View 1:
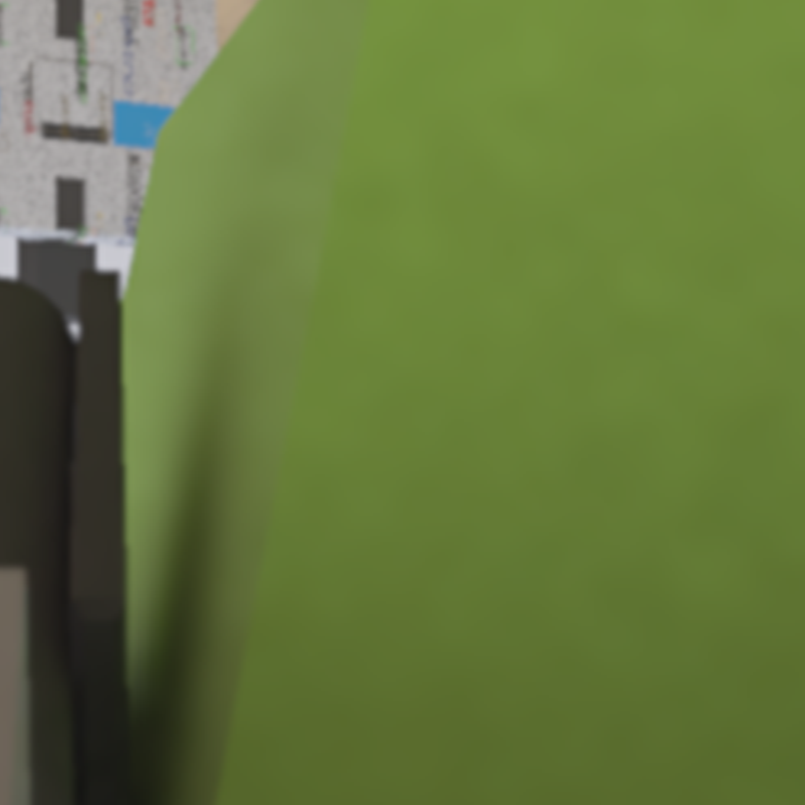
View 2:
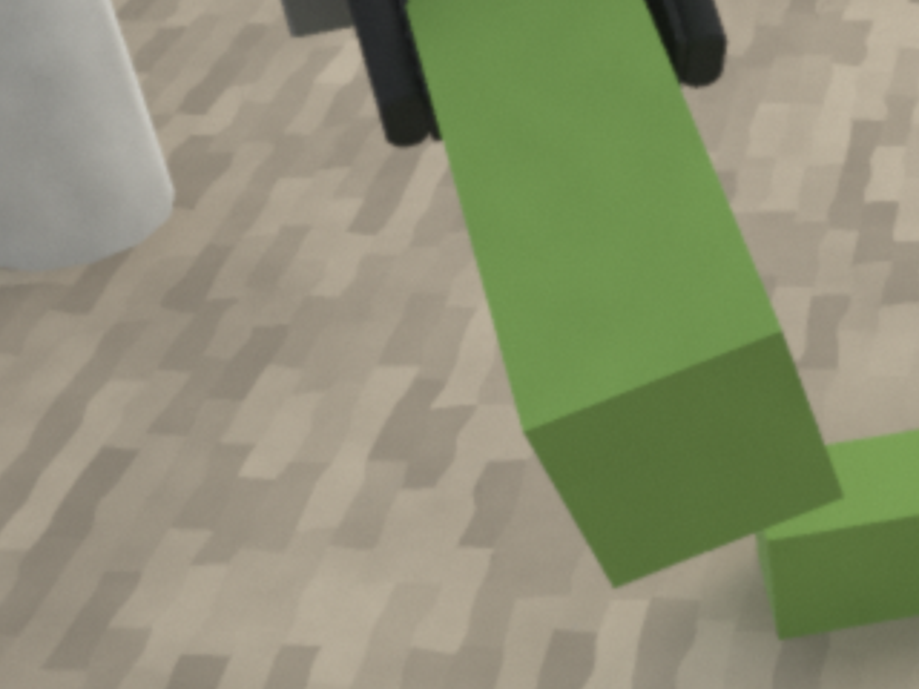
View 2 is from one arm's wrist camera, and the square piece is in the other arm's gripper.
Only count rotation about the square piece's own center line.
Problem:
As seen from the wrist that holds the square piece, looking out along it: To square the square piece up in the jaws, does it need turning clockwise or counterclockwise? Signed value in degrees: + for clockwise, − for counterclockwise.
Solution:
-12.9
